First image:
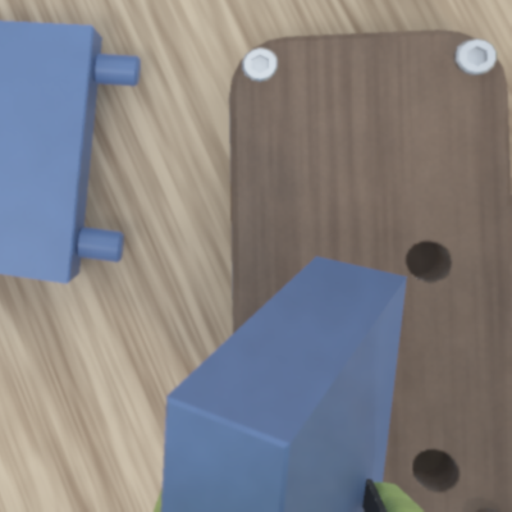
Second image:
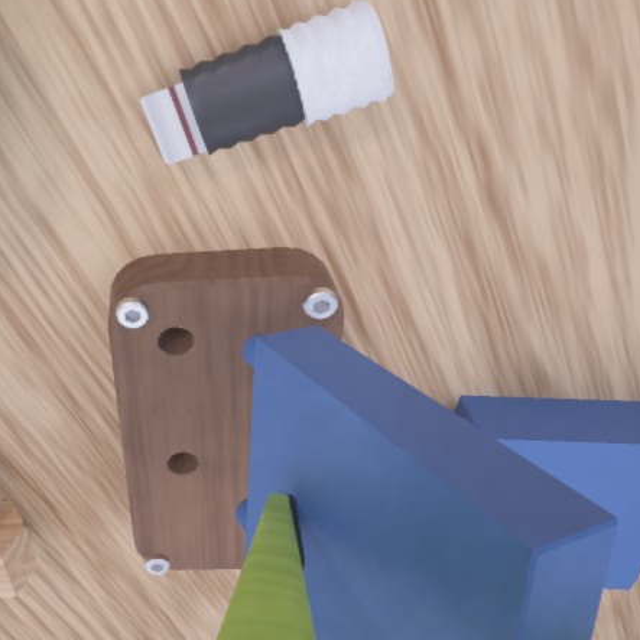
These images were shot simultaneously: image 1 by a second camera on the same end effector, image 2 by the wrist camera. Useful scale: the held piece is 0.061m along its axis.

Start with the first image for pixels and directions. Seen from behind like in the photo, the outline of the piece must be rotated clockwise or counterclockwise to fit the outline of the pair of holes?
counterclockwise
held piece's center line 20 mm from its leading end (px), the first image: (324, 453)
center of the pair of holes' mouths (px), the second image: (179, 406)
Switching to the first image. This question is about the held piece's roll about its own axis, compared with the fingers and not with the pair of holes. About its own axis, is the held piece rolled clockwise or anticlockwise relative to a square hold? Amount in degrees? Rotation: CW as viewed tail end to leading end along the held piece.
anticlockwise, 4.4 deg
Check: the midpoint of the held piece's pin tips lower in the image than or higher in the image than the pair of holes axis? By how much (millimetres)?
lower, 3 mm
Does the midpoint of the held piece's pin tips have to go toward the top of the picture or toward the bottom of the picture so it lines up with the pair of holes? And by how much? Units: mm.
up, 3 mm
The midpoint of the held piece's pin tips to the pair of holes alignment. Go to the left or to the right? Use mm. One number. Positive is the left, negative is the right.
-14
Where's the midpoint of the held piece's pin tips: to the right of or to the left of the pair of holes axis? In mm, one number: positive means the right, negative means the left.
-14
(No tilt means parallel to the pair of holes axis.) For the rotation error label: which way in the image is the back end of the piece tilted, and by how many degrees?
Left, 23.7°
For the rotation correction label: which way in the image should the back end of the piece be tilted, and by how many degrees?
Right, 23.7°
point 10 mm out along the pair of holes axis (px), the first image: (449, 380)
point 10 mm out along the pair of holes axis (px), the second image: (182, 443)
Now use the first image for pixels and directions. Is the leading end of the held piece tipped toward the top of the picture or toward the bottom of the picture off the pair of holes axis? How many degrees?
up, 11.3 deg
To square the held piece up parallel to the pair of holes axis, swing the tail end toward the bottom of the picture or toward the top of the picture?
up
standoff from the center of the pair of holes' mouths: 10 mm
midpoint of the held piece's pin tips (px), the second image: (250, 431)
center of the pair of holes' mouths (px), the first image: (432, 365)
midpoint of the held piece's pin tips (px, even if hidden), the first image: (359, 395)
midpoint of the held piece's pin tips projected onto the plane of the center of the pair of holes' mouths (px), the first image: (348, 378)
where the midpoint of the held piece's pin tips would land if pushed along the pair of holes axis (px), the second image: (243, 392)
